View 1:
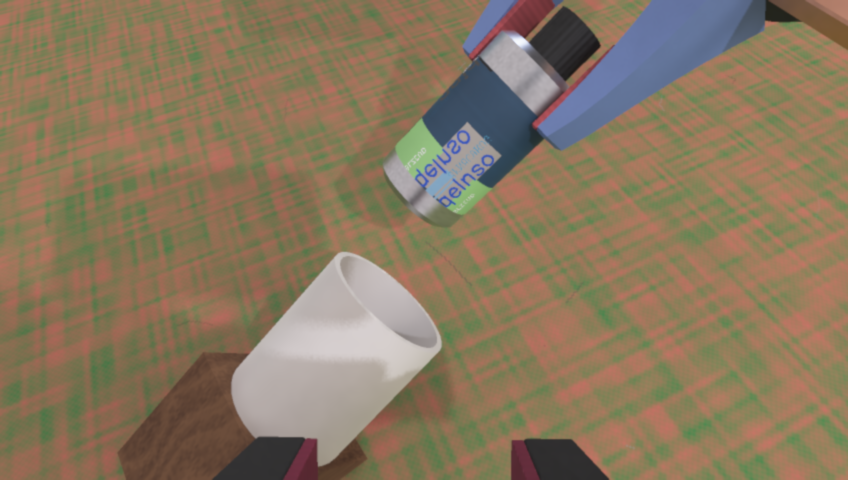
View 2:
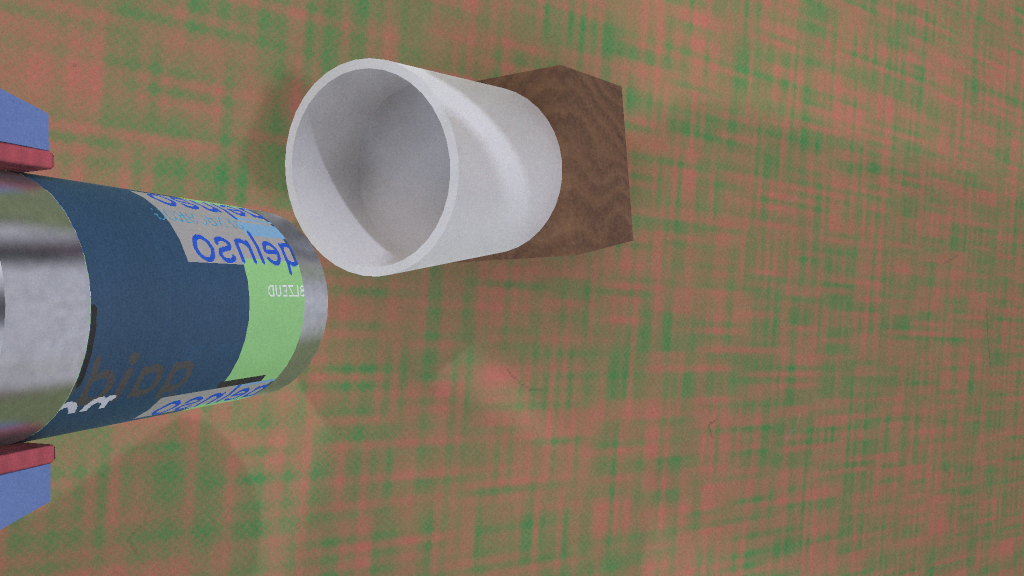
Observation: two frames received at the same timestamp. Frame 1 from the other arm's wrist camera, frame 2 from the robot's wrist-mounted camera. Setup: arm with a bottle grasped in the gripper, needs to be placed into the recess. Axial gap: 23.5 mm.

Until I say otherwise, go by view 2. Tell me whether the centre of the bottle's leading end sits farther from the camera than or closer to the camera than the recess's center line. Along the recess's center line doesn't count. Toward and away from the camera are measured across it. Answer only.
farther

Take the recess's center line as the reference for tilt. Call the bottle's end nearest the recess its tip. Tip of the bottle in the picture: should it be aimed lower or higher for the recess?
higher

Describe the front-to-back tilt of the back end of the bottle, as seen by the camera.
Leaning toward the camera

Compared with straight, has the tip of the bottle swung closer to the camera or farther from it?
farther
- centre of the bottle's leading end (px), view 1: (414,196)
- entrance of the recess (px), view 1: (390,300)
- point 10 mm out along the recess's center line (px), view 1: (414,273)
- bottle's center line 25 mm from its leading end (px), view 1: (475,134)
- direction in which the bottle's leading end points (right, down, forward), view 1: [-0.68, 0.65, 0.33]
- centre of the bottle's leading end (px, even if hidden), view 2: (259,302)
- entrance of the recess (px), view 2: (366,169)
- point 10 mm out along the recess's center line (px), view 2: (327,169)
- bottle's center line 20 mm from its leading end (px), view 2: (151,304)
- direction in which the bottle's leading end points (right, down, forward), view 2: [0.36, 0.01, 0.93]
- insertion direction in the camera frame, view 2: [0.45, -0.13, 0.88]
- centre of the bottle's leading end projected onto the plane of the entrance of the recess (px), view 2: (357,282)
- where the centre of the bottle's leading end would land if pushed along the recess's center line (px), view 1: (362,255)

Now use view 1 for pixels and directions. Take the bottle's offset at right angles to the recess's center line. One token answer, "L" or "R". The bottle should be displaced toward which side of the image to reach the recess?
R
